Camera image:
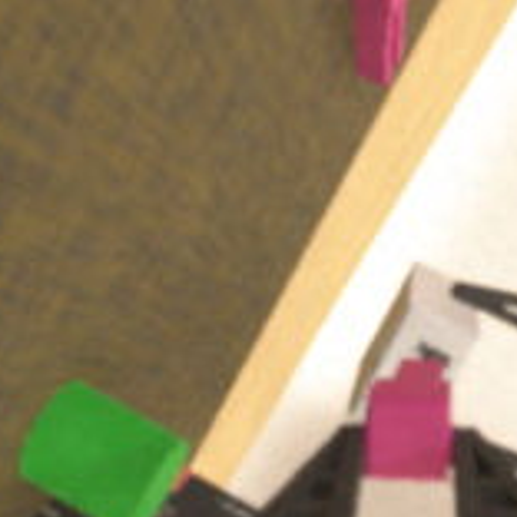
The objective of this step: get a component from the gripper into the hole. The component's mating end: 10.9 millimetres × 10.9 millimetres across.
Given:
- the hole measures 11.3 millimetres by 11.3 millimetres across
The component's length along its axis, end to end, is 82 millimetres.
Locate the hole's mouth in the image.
[425, 366]
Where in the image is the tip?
[422, 379]
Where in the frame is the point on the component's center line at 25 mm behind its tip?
[418, 393]
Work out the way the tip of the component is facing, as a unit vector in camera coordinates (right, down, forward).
[0.14, -0.20, 0.97]
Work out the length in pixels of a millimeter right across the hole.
3.6
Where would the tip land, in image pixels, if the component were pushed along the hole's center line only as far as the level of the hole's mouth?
[423, 354]
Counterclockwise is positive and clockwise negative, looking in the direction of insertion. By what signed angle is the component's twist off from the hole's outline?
+27°
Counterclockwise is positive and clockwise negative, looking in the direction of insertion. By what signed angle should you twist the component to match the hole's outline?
-27°
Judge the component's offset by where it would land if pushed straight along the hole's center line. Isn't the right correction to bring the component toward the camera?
No
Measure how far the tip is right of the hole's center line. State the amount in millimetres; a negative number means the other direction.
-1
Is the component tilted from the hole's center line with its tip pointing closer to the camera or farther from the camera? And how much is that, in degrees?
12° farther
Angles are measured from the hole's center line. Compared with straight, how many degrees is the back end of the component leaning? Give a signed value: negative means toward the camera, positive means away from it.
-12°
